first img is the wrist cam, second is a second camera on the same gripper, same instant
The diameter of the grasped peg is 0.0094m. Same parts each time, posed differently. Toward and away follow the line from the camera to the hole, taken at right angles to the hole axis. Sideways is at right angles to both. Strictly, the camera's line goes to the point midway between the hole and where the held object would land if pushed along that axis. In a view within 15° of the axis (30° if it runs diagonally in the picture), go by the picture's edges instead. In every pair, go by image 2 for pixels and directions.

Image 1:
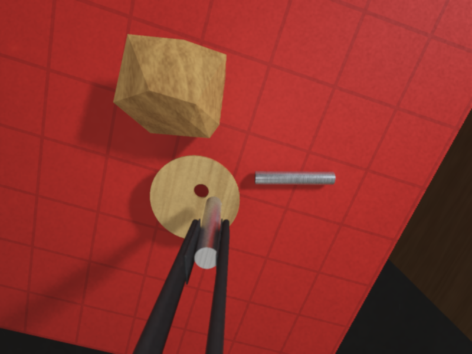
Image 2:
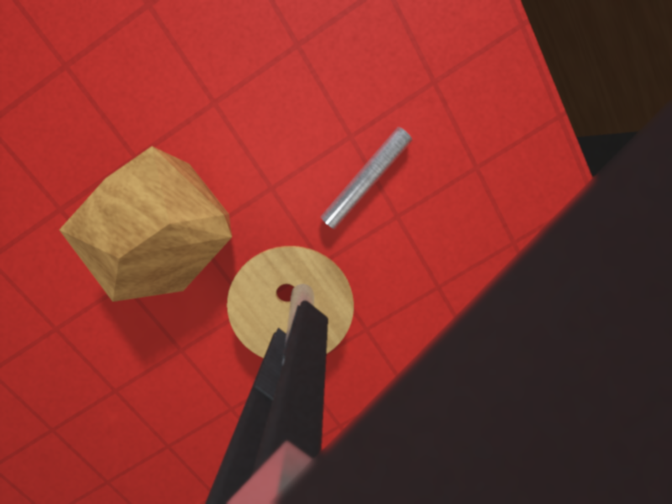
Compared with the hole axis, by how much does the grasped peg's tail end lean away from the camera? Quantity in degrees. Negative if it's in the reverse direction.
-2
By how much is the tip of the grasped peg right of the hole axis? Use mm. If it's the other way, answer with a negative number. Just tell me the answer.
7

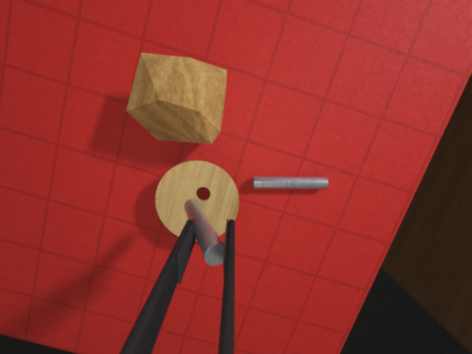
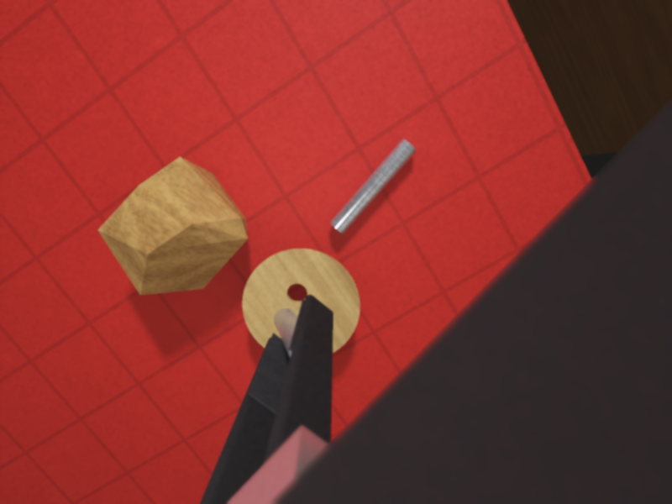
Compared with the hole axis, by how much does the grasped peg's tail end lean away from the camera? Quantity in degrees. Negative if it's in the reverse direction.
-18
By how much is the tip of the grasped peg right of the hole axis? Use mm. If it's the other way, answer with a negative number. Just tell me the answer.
-1

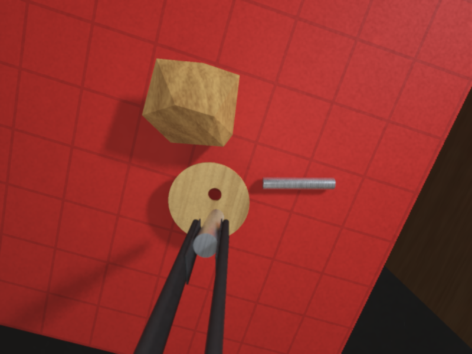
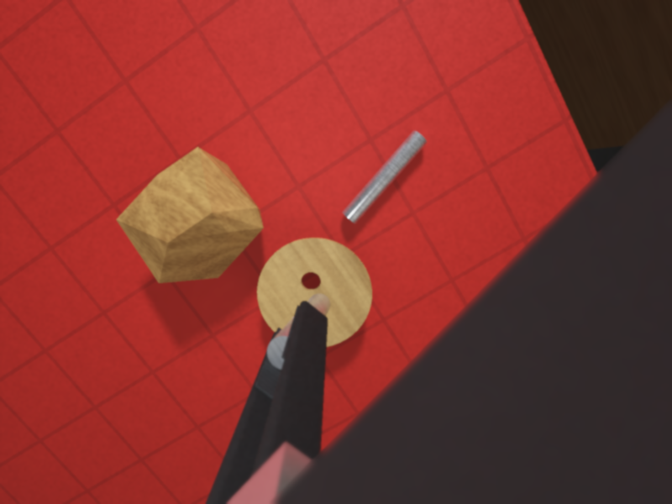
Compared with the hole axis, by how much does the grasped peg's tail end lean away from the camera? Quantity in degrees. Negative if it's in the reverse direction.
-6
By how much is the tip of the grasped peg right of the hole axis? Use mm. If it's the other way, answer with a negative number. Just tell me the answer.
6

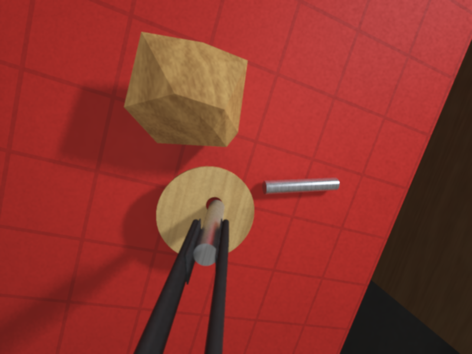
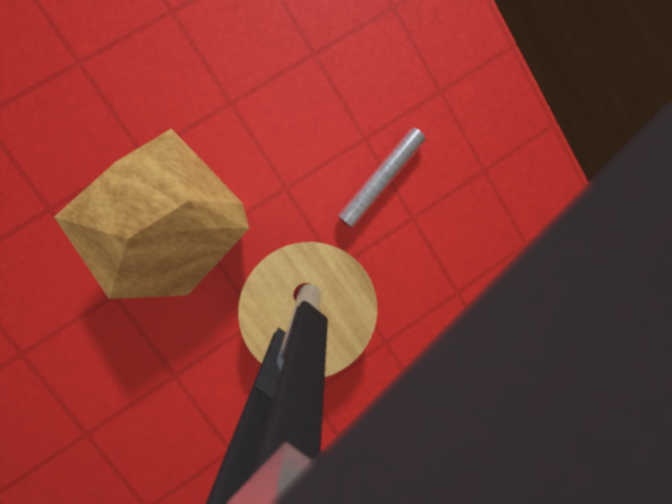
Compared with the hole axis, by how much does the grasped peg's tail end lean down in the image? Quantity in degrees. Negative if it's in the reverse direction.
9
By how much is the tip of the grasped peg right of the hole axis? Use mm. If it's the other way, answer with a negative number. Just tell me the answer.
2

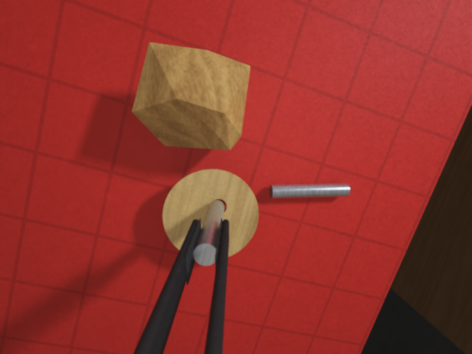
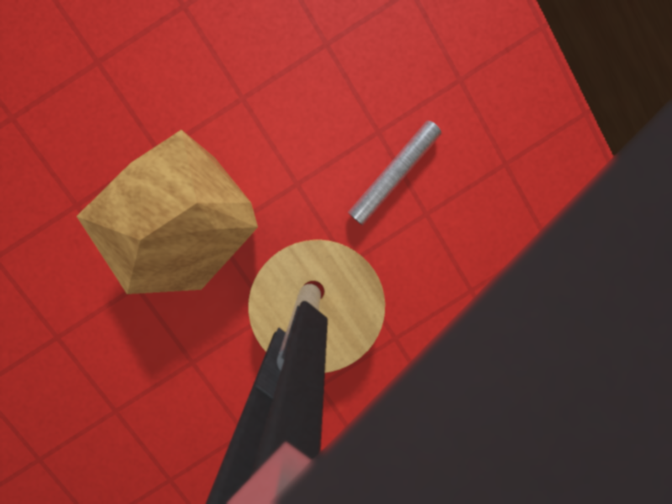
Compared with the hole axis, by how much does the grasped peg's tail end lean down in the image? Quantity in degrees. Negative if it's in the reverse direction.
6
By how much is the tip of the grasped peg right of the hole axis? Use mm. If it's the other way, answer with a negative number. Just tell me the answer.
-1
